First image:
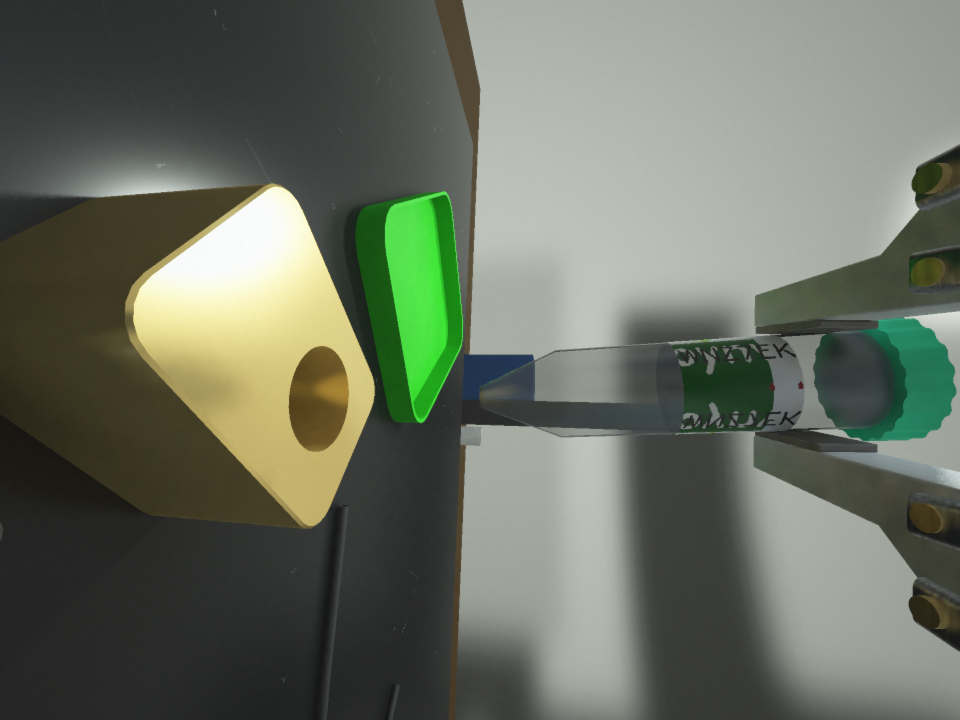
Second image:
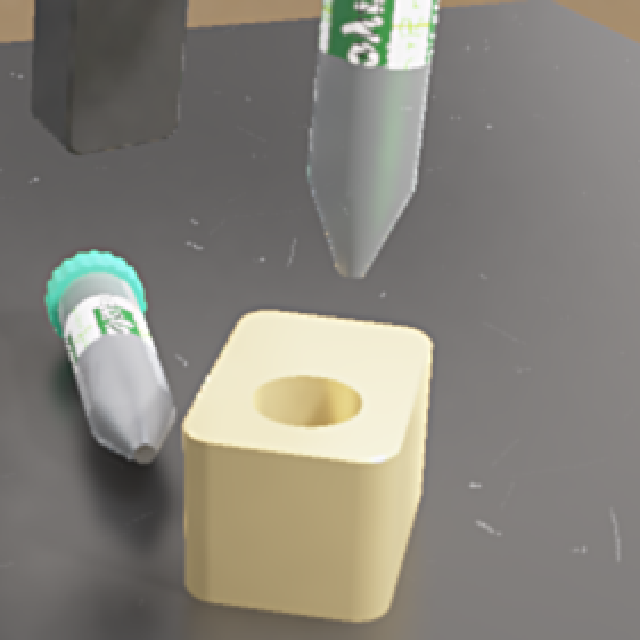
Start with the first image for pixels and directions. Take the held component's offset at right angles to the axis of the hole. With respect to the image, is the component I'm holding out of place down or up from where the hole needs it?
up

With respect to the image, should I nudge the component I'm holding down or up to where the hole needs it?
down

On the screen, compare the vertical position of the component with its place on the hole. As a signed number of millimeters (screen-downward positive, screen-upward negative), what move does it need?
+1.4 mm

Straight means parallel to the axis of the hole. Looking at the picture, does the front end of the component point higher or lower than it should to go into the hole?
lower

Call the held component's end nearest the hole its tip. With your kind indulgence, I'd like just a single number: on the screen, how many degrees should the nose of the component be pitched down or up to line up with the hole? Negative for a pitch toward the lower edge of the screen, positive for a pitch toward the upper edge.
+4.0°

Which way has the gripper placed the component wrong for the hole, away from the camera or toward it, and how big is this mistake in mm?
Away from the camera, 16.1 mm.
